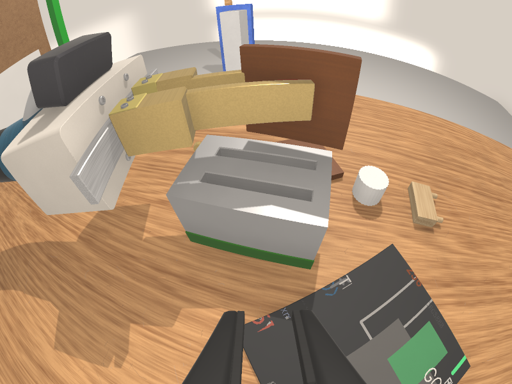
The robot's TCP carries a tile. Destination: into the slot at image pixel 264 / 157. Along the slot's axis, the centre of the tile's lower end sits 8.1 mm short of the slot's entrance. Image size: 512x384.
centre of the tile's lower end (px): (294,136)
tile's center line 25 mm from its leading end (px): (296,102)
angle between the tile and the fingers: 90°
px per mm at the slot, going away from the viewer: 1.0
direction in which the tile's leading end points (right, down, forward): [0.05, 0.65, 0.76]
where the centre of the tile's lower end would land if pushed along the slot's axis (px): (293,146)

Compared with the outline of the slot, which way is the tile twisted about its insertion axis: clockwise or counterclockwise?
It's twisted clockwise.

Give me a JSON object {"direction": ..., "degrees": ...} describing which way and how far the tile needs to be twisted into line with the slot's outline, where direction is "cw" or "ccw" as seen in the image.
{"direction": "ccw", "degrees": 5}

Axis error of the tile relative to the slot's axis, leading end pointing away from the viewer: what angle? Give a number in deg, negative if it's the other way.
0

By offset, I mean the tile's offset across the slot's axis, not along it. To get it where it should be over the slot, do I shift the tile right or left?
left

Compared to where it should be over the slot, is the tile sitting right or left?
right

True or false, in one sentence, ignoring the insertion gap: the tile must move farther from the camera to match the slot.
False, it must not move farther from the camera.

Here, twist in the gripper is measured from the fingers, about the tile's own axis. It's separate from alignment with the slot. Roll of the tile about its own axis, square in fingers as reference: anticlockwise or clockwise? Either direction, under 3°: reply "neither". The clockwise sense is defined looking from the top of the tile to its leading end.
clockwise

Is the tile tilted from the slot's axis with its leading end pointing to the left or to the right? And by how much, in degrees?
0°
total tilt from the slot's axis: 0°
